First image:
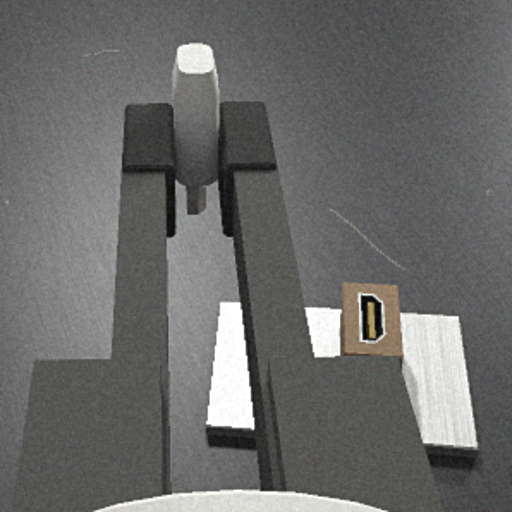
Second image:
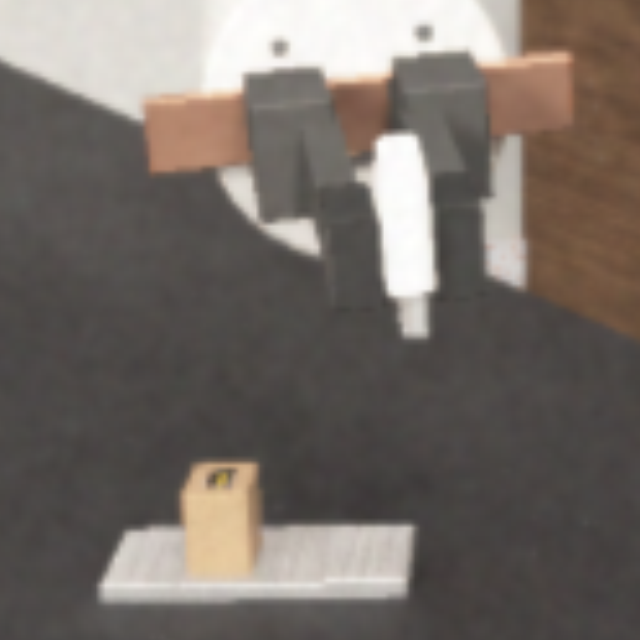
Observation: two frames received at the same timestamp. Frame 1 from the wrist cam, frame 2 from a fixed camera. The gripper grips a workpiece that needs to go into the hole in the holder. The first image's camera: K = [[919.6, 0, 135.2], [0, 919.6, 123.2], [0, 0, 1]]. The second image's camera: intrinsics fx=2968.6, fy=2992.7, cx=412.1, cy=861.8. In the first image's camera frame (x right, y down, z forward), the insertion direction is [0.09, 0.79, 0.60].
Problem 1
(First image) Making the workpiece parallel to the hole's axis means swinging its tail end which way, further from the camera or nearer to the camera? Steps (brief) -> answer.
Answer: Leading end at (195, 197)
30 mm back along its center line: (195, 87)
If it were straight, that would be at (188, 94)
The difference has a component of 7.8 px further from the camera
At about 2.69 px/mm, that's 7.8 / 2.69 = 2.9 mm
Its tail end leans asin(2.9 / 30) = 6° that way, so its leading end points nearer to the camera
Final answer: nearer
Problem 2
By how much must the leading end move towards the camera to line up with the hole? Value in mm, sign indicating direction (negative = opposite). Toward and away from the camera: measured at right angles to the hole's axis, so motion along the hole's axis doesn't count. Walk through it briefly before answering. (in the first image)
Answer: The first image: leading end at (195, 197), hole at (371, 317)
The second image: leading end at (413, 325), hole at (220, 478)
Let g be the gap along the axis, d the offset away from the first image's camera, and s the offset to the right in the first image
s ≈ -42.1 mm
In the first image it looks 22.1 mm out along the axis: 0.66 g + 0.75 d + 0.1 s = 22.1
In the second image it looks 28.6 mm out along the axis: 0.96 g - 0.27 d + 0.03 s = 28.6
Solving: g = 32.8 mm, d = 6.2 mm
Final answer: +6.2
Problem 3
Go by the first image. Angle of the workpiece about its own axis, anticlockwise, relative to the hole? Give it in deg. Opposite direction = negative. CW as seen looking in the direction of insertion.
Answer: +9
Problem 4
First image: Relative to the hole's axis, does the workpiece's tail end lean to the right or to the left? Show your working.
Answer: Leading end at (195, 197)
30 mm back along its center line: (195, 87)
If it were straight, that would be at (188, 94)
The difference has a component of 5.8 px to the right
At about 4.57 px/mm, that's 5.8 / 4.57 = 1.3 mm
Its tail end leans asin(1.3 / 30) = 2° that way, so its leading end points to the left
Final answer: right
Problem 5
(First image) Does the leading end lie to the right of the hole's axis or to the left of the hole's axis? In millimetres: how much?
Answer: 42.1 mm left
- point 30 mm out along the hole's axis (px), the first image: (380, 229)
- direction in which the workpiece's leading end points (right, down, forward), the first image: [0.04, 0.85, 0.53]
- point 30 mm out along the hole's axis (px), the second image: (211, 337)
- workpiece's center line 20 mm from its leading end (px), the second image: (405, 229)
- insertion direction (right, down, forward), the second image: [0.03, 0.92, 0.39]
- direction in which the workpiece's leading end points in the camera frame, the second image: [0.08, 0.88, 0.48]
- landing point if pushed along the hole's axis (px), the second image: (418, 481)
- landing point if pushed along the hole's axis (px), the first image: (202, 291)
